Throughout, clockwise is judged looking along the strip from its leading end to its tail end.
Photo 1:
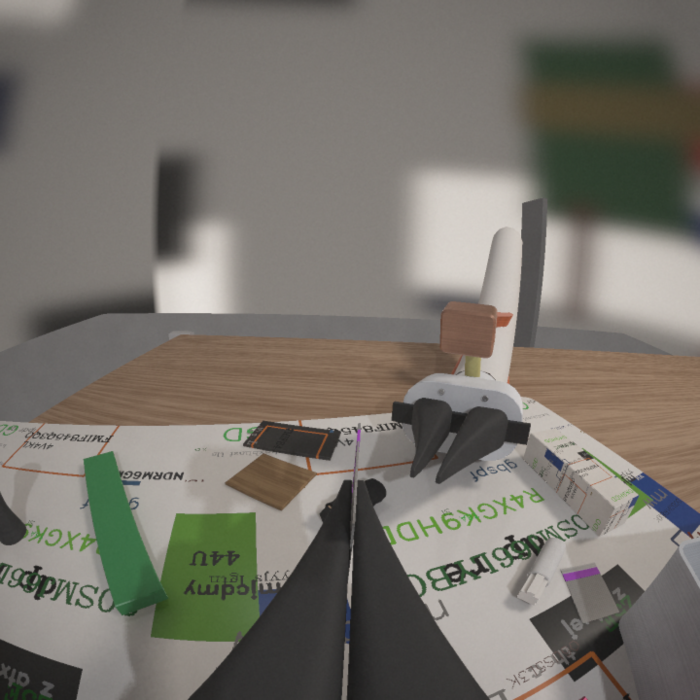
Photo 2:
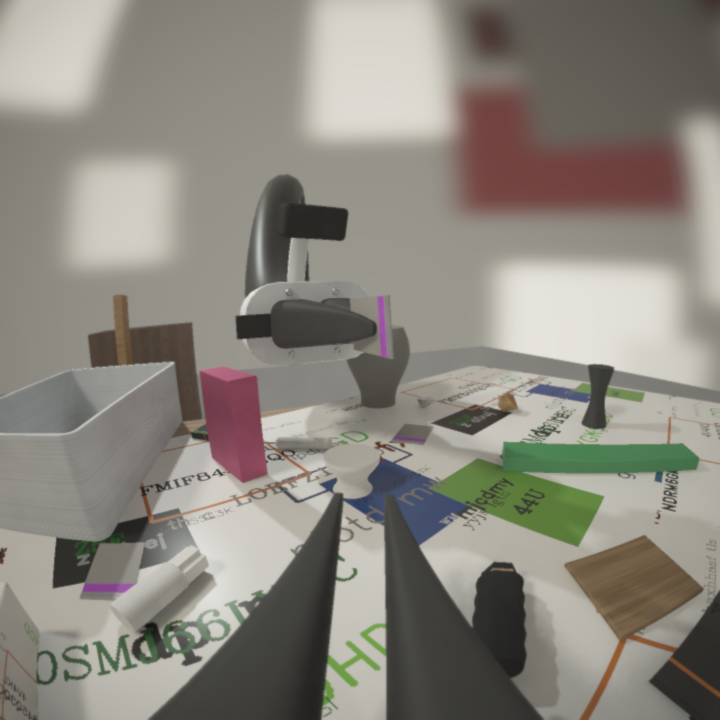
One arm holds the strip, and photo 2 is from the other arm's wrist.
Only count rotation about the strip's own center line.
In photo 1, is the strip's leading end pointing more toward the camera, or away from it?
Away
